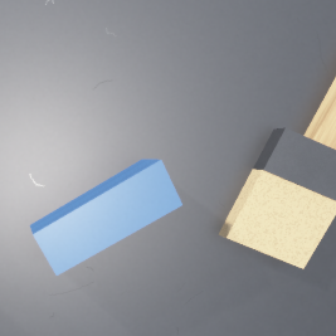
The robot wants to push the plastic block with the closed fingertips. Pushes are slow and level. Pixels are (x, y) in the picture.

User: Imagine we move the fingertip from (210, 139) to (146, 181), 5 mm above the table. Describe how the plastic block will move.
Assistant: It slides along with almost no turn.
